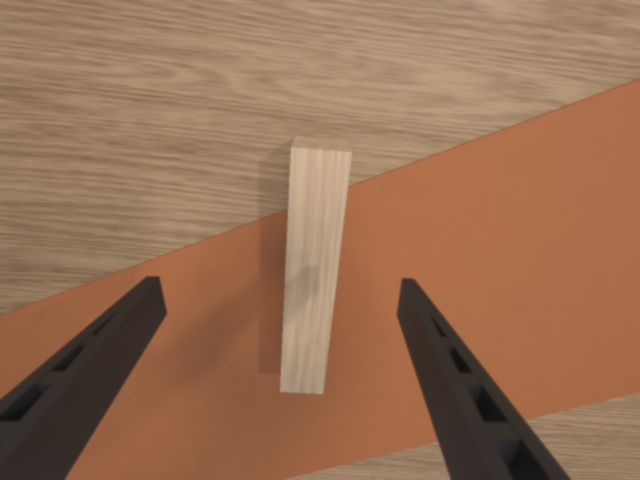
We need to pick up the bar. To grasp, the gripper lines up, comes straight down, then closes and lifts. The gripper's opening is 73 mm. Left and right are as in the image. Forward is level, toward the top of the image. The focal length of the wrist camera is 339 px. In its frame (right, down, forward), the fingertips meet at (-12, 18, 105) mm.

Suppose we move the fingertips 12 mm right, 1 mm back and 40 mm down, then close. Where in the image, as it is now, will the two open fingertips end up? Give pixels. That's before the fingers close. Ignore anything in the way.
(231, 242) and (404, 244)

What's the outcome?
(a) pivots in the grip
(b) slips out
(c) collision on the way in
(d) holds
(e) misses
e
